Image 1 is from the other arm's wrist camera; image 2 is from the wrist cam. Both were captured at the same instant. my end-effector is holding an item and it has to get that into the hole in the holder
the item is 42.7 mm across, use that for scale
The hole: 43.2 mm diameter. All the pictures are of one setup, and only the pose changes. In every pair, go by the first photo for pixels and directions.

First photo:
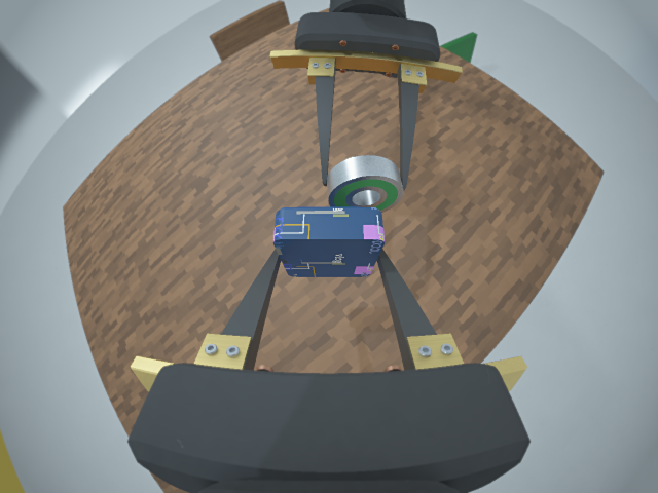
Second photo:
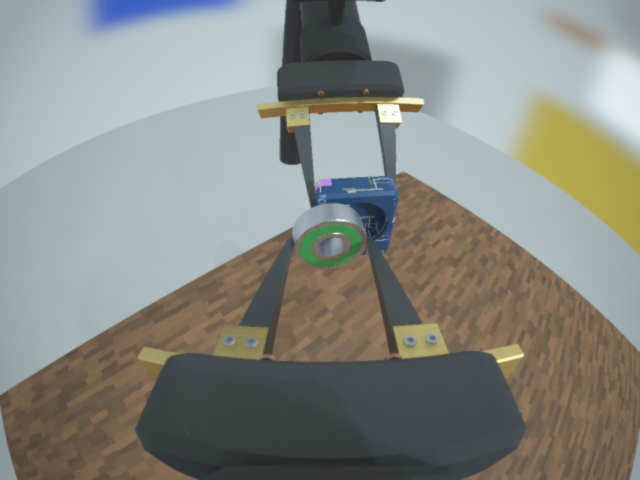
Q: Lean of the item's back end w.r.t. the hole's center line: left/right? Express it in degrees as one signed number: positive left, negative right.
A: 4
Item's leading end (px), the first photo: (366, 198)

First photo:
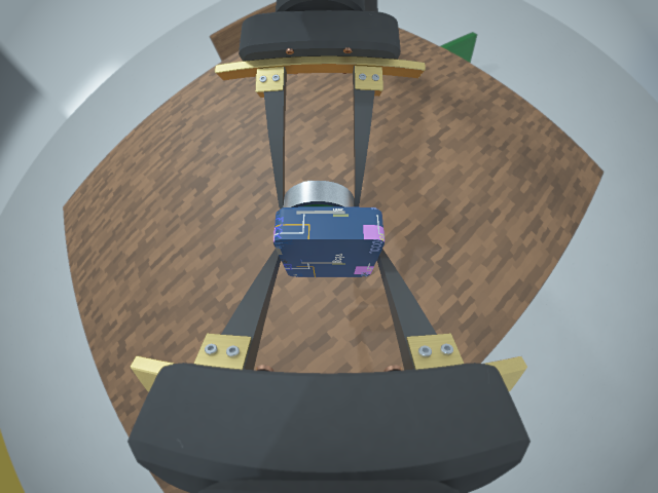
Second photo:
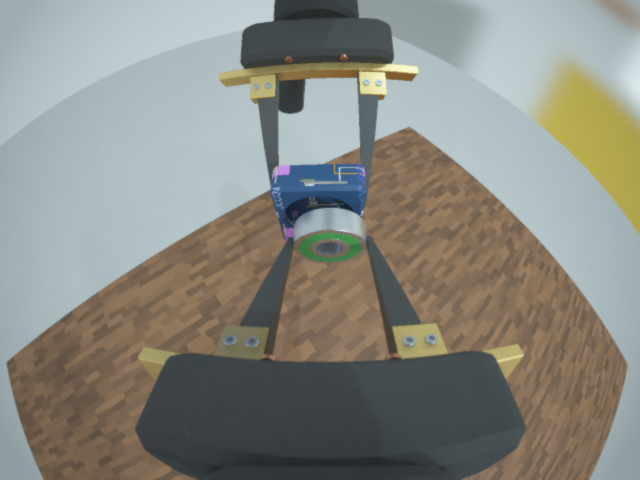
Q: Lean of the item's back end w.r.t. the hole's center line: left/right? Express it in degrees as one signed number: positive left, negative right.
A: 0
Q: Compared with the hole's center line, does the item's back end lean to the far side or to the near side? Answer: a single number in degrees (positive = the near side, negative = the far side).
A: 0
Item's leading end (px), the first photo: (318, 220)
